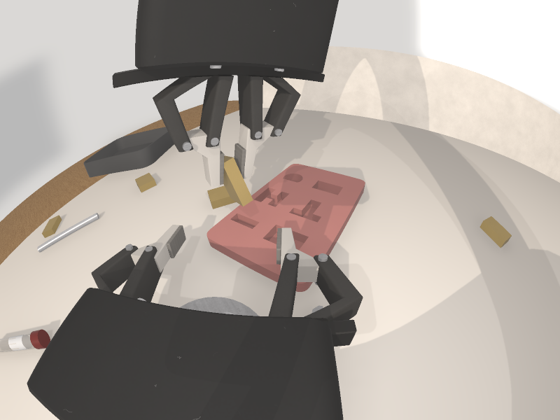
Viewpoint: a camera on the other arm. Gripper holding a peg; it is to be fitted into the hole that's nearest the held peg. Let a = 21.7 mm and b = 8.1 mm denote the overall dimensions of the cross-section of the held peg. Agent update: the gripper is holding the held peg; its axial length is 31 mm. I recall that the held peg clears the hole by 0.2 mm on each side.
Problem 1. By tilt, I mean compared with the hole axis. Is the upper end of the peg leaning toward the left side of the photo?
Yes
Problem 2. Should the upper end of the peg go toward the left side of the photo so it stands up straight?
No
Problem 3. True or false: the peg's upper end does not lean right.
true
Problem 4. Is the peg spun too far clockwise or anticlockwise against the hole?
clockwise
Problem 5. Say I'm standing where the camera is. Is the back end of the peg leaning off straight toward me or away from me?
Away
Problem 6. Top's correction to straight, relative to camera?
8° toward the camera.
